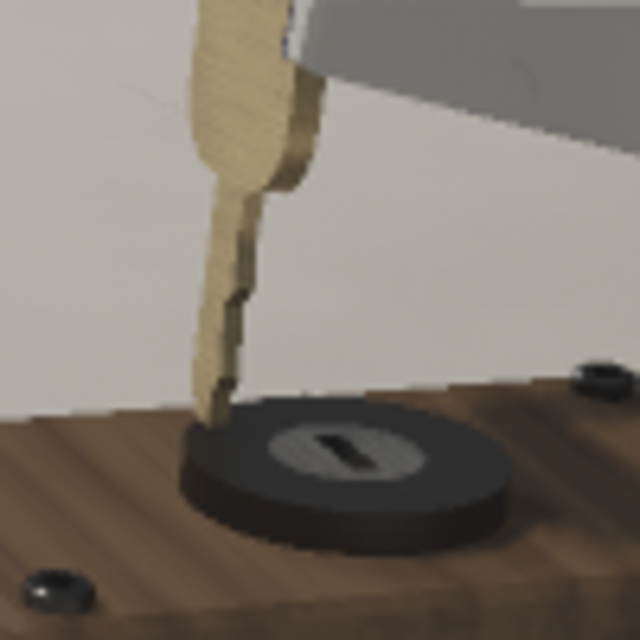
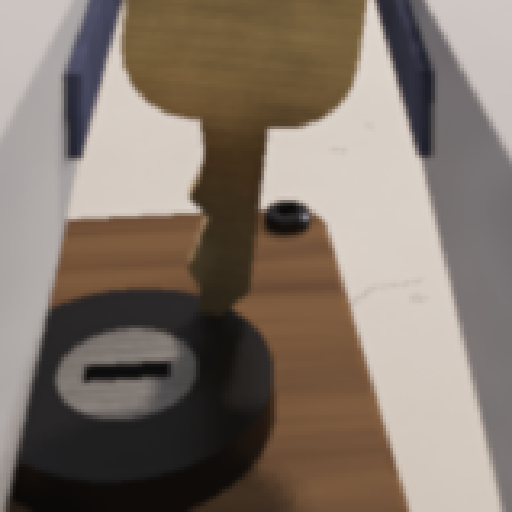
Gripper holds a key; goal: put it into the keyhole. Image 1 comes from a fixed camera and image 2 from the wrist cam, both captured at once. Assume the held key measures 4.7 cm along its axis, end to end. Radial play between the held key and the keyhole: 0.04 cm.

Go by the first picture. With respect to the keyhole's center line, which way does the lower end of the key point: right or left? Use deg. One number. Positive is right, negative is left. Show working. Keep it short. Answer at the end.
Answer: Lower end at (212, 422)
30 mm back along its center line: (253, 99)
If it were straight, that would be at (240, 109)
The difference has a component of 12.3 px right
At about 11.26 px/mm, that's 12.3 / 11.26 = 1.1 mm
Its back end leans asin(1.1 / 30) = 2° that way, so its lower end points left
Final answer: -2
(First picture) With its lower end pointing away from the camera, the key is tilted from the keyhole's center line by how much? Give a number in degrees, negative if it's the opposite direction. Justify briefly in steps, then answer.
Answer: If it were straight, the key would be seen about 70° from end-on
It's seen about 78° from end-on
Its back end leans 78 - 70 = 8° away from the camera, so its lower end points towards the camera
Final answer: -8
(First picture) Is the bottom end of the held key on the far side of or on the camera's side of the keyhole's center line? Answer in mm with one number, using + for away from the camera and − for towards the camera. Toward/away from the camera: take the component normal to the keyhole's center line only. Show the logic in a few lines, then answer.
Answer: The first picture: lower end at (212, 422), keyhole at (347, 452)
The second picture: lower end at (210, 308), keyhole at (127, 371)
Let g be the gap along the axis, d the offset away from the first picture's camera, and s the offset to the right in the first picture
s ≈ -12.3 mm
In the first picture it looks 1.6 mm out along the axis: 0.94 g + 0.35 d = 1.6
In the second picture it looks 9.2 mm across the axis (right is positive): 0.87 d - 0.49 s = 9.2
Solving: g = 0.3 mm, d = 3.6 mm
Final answer: 3.6
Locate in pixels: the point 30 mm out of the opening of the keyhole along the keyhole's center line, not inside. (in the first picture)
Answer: (377, 137)
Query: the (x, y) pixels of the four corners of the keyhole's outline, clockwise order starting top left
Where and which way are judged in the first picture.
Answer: (312, 436), (340, 434), (382, 469), (353, 471)
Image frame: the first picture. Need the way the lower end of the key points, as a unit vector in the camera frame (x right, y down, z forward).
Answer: [-0.09, 0.97, 0.23]
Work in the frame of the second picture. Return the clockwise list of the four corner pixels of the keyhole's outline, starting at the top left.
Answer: (83, 365), (171, 360), (171, 377), (81, 383)
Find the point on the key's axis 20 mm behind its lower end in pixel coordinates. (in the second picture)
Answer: (229, 138)
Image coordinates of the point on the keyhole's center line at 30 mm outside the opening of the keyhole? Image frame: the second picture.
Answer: (119, 79)
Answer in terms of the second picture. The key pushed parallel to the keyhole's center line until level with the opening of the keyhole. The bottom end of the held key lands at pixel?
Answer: (210, 311)
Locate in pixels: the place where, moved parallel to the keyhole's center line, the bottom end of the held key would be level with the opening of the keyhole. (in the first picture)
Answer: (211, 426)
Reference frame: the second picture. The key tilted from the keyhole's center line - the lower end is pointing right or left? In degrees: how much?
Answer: 7° left
